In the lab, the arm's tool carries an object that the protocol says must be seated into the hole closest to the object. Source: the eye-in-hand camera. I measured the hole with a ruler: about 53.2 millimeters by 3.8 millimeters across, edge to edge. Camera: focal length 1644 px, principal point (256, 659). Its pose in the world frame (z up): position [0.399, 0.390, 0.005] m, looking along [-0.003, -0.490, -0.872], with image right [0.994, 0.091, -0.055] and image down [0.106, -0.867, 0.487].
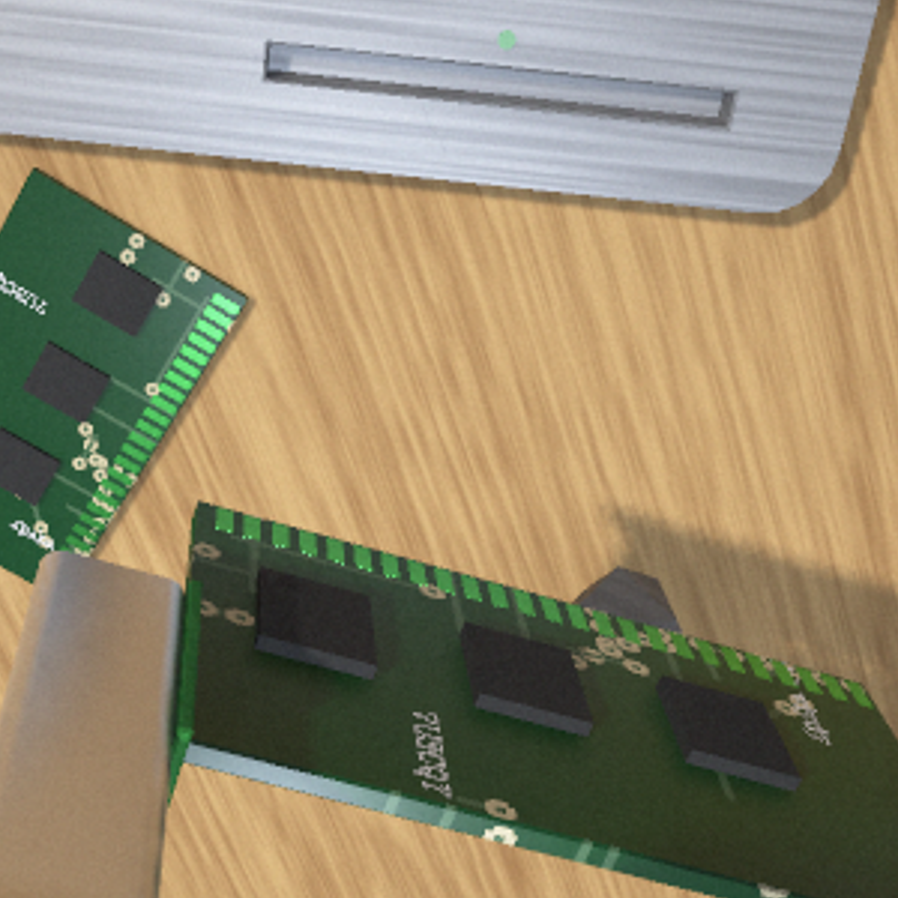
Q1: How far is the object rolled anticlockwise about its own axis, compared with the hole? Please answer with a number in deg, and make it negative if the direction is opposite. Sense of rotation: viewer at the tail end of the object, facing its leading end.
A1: -11
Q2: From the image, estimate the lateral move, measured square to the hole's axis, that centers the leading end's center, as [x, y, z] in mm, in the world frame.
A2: [0.8, 20.1, 0.0]
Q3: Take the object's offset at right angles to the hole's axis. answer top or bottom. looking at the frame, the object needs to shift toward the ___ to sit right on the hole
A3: top
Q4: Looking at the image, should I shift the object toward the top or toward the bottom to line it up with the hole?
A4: Shift it toward the top of the image.
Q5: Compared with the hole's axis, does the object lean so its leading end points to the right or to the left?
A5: left
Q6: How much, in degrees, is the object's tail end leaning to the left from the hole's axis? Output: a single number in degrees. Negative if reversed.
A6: -3
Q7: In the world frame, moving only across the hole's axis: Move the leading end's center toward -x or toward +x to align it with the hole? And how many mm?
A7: 0.8 mm +x
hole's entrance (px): (499, 86)
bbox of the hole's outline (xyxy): [265, 44, 735, 127]
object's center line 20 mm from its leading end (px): (581, 752)
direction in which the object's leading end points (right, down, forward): [0.01, -0.49, 0.87]
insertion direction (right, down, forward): [0.05, -0.49, 0.87]
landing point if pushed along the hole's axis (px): (465, 259)
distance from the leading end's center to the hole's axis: 20.1 mm
